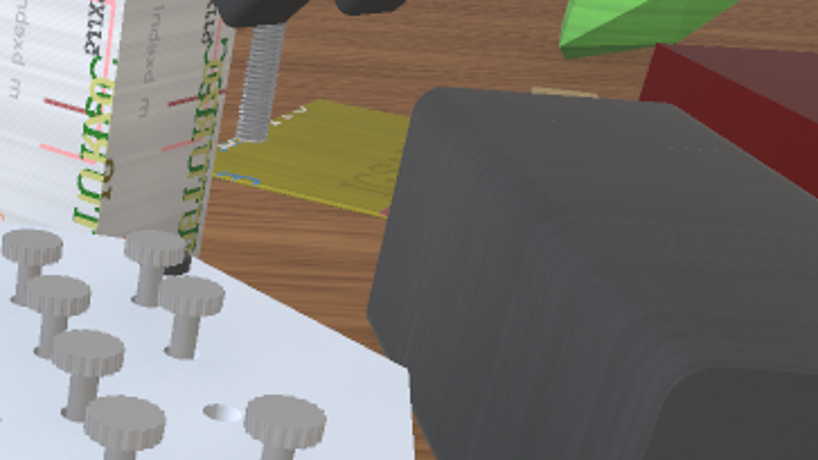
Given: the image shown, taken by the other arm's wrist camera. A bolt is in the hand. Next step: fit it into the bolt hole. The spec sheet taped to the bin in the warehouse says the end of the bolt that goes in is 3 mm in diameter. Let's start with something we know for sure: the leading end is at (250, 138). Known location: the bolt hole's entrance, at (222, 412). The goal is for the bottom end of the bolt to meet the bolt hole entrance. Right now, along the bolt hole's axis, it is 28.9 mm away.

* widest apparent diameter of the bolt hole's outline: 40 px
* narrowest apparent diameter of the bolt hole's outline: 17 px
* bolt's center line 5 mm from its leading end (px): (260, 84)
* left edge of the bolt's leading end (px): (234, 136)
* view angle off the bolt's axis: 76°
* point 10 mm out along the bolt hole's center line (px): (238, 323)
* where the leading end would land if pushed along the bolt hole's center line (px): (202, 417)
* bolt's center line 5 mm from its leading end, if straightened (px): (260, 84)
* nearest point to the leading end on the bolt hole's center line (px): (272, 136)
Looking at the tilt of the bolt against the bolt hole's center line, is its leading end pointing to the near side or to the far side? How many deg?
0°
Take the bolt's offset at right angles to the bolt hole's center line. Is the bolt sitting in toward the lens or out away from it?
in
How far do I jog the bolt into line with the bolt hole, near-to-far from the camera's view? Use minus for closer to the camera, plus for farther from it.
+2 mm
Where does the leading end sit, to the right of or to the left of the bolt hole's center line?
left
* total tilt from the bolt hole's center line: 0°
